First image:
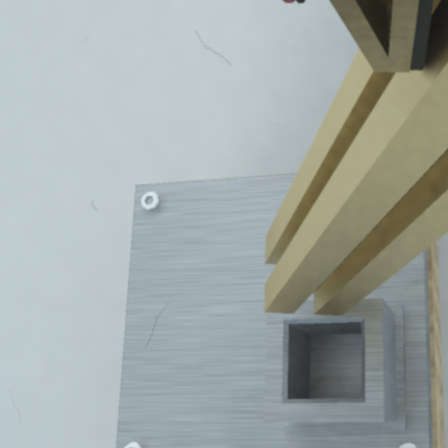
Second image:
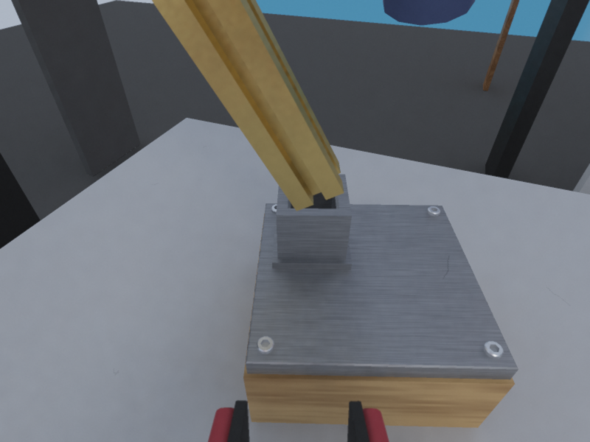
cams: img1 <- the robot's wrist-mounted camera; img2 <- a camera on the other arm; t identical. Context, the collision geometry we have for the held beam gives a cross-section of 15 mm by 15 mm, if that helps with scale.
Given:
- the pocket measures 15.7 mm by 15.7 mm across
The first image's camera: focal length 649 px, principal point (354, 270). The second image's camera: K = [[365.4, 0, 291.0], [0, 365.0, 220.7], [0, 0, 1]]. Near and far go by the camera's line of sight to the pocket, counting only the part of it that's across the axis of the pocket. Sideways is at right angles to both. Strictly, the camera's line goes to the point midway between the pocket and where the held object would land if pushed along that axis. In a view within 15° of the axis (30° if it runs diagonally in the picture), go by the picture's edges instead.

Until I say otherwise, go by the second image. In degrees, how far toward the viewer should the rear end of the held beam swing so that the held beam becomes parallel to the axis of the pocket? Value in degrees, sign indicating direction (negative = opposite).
-6
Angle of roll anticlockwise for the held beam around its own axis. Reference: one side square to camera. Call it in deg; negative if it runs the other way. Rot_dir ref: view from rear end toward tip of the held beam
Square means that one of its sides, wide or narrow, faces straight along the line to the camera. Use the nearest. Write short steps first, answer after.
Across its tip, its midline runs from (296, 194) to (341, 176)
Square to the camera, that would run from (297, 198) to (339, 173)
So it's rolled about 16° clockwise
=> -16
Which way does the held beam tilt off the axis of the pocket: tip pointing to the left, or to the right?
right
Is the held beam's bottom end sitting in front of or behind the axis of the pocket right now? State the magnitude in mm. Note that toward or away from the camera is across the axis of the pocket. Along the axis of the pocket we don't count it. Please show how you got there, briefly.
The second image: tip at (318, 186), pocket at (313, 193)
The first image: tip at (303, 276), pocket at (323, 359)
Let g be the gap along the axis, d the offset away from the second image's camera, and s the offset to the right in the second image
s ≈ 1.6 mm
In the second image it looks 2.2 mm out along the axis: 0.81 g + 0.59 d = 2.2
In the first image it looks -13.5 mm across the axis (down is positive): 0.95 d + 0.32 s = -13.5
Solving: g = 13.5 mm, d = -14.7 mm
=> in front, 14.7 mm
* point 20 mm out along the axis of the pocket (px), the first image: (297, 350)
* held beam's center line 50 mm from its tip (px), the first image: (391, 166)
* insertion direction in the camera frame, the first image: [0.18, 0.22, 0.96]
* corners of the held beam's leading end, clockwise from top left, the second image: (295, 180), (339, 162), (344, 193), (296, 211)
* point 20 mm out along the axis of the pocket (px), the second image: (315, 143)
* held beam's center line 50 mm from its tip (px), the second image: (223, 25)
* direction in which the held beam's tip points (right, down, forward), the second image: [0.46, 0.64, 0.62]
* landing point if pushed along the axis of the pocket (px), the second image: (316, 220)
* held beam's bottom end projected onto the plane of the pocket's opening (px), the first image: (320, 289)
